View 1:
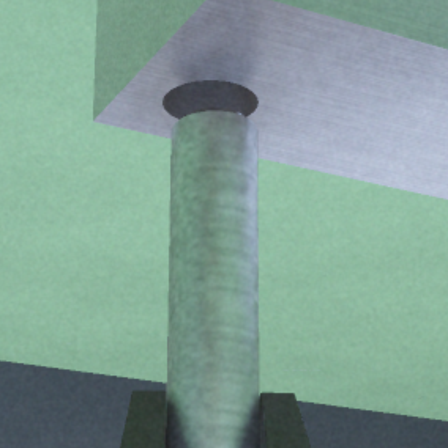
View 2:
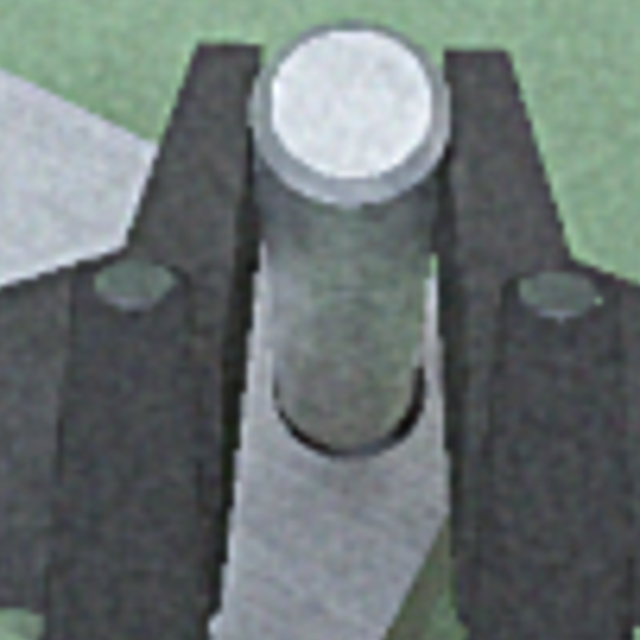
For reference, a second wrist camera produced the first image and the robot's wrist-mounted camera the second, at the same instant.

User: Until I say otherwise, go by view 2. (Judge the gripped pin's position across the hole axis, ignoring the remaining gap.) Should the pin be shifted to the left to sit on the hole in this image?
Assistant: No
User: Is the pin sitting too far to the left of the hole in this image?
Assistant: Yes
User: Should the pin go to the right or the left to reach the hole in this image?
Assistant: The right
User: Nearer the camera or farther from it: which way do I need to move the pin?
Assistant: Farther from it.
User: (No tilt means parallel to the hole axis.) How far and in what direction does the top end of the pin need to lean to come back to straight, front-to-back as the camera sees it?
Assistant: 3° away from the camera
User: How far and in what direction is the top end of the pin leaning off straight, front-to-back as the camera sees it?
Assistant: 3° toward the camera
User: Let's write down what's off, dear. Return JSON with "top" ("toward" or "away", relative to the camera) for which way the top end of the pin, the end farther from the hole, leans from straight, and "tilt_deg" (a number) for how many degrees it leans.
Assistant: {"top": "toward", "tilt_deg": 3}
